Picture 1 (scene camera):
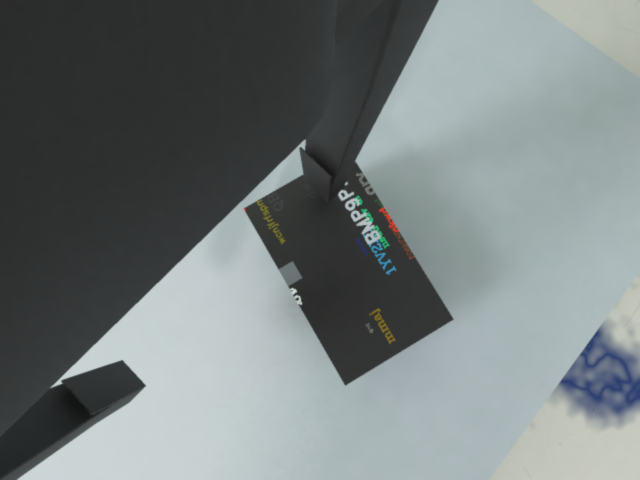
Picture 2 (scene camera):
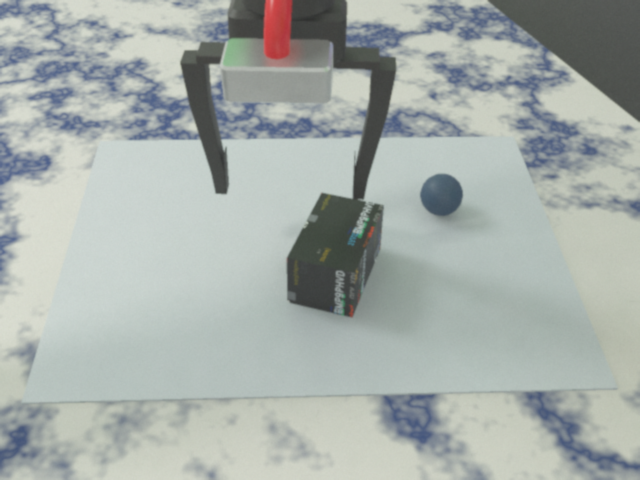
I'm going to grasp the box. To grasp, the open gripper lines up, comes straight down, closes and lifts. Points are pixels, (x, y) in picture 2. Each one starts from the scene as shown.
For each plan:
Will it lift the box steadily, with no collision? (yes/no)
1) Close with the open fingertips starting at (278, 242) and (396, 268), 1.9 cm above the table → yes
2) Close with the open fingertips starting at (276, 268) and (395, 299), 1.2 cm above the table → yes
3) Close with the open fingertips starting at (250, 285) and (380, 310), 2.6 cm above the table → no
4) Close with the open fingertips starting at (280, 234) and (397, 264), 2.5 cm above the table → yes
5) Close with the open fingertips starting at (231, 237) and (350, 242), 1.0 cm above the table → no
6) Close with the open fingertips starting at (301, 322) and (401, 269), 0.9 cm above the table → no
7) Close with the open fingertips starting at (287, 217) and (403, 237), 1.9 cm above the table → yes
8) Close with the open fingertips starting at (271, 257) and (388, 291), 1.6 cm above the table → yes
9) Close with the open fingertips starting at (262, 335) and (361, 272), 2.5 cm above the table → no
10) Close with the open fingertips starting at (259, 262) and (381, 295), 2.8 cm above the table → yes
